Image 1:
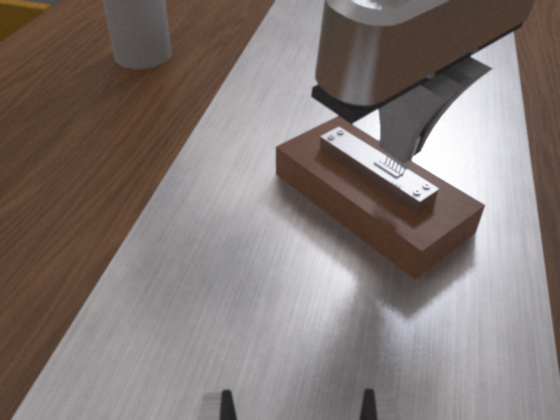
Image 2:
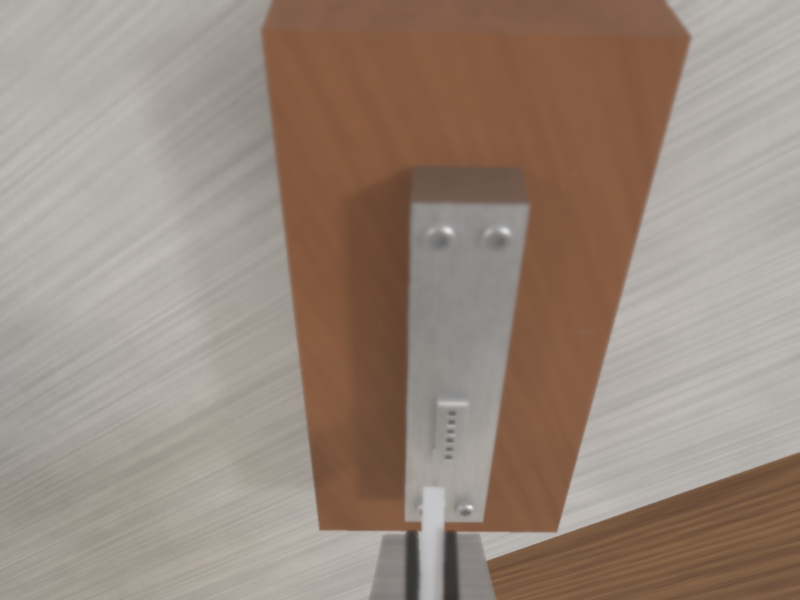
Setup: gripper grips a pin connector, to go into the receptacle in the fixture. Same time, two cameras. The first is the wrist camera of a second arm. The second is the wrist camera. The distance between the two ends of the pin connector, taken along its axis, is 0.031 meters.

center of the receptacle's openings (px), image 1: [388, 167]
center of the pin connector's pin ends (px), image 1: [393, 170]
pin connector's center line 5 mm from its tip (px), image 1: [395, 164]
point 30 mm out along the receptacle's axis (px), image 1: [395, 123]
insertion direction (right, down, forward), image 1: [0.00, 0.74, 0.68]
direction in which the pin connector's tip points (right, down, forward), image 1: [-0.07, 0.63, 0.77]
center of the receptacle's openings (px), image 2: [450, 436]
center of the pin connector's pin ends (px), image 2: [435, 467]
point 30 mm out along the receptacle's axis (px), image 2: [458, 596]
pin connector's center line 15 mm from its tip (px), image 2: [433, 548]
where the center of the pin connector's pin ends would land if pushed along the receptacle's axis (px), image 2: [434, 456]
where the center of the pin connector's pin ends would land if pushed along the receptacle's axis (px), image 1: [393, 173]

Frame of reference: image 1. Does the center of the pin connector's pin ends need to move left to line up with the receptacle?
yes

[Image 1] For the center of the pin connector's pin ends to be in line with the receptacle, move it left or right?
left

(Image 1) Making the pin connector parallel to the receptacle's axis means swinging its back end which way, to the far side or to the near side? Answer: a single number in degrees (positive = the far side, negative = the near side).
7

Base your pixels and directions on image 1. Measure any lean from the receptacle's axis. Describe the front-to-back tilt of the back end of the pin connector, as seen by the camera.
Leaning toward the camera

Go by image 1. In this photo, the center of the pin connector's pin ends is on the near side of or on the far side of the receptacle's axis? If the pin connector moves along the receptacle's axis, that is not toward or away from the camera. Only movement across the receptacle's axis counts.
near side

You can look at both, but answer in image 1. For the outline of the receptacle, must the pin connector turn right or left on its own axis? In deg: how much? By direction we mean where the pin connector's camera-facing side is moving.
left, 3 degrees

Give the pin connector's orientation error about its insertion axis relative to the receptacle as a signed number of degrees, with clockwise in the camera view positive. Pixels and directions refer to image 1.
-3°
